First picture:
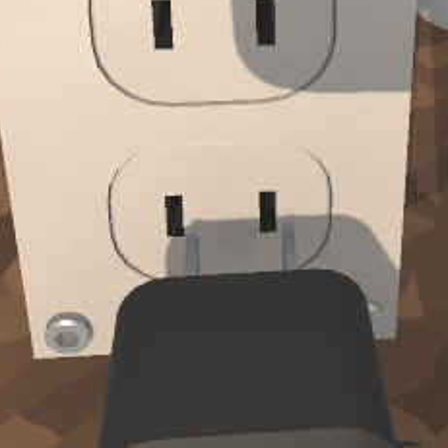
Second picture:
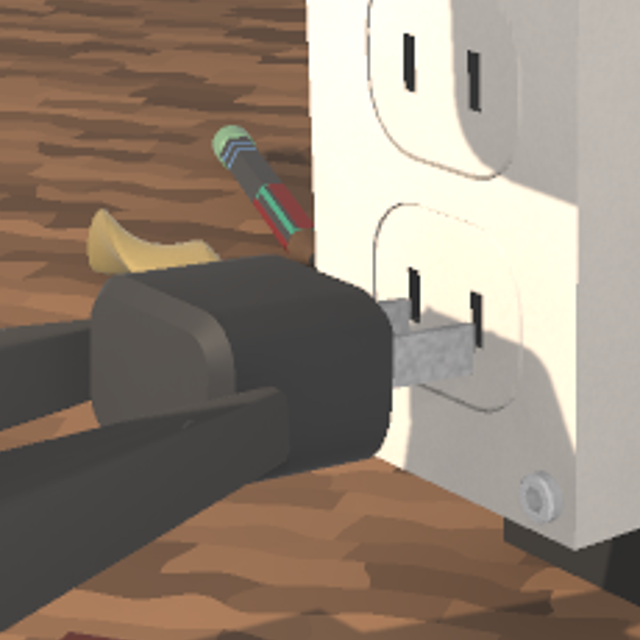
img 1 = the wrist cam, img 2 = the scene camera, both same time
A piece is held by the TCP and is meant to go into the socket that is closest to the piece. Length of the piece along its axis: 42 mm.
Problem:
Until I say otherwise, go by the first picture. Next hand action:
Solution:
Tilt the piece's rear end 5° to the far side, pivoting on its tip. Shift the piece 2.5 mm left and 2.3 mm to the near side. Then push it straight in.
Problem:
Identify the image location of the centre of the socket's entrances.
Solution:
(221, 214)
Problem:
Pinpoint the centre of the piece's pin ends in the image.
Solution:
(240, 241)
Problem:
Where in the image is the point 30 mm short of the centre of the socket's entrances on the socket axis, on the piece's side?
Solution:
(221, 406)
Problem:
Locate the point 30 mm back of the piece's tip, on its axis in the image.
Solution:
(246, 428)
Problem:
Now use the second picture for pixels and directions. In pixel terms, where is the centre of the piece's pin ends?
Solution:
(440, 334)
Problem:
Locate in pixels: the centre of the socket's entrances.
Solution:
(445, 307)
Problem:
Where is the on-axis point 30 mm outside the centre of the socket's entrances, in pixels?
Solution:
(244, 358)
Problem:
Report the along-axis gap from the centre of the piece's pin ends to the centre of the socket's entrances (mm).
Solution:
2.8 mm
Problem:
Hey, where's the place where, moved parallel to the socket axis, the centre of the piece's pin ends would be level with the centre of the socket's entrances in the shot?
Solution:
(457, 330)
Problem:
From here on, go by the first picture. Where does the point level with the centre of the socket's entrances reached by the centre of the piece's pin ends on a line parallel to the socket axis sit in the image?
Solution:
(240, 226)
